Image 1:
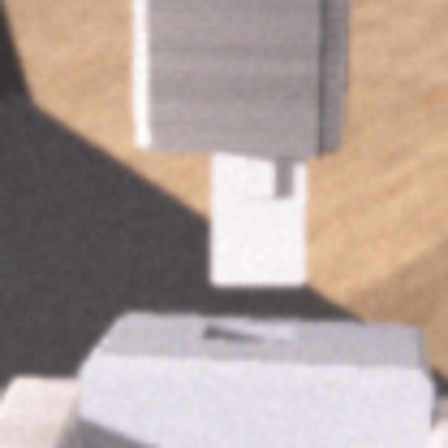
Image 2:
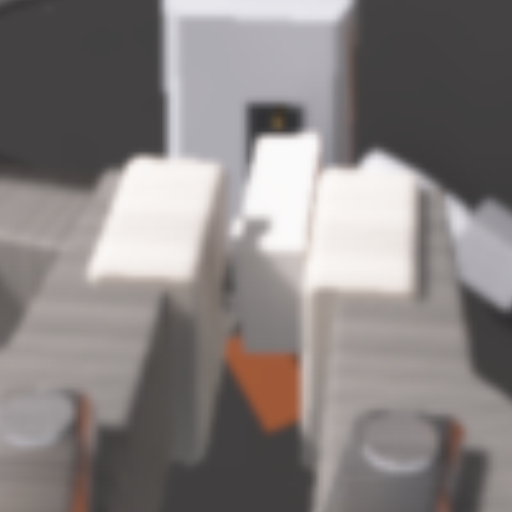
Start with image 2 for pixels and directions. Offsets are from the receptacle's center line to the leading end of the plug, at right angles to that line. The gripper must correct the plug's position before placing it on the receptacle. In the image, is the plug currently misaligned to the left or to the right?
To the right
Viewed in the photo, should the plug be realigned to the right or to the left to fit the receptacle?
Left
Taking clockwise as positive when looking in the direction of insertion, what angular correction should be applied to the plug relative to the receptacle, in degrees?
6°
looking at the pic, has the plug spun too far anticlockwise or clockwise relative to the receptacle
anticlockwise
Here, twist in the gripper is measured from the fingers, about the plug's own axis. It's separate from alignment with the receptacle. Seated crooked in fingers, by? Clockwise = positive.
-6°
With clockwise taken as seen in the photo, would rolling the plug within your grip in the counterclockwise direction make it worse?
Yes
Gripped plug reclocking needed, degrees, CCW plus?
-6°
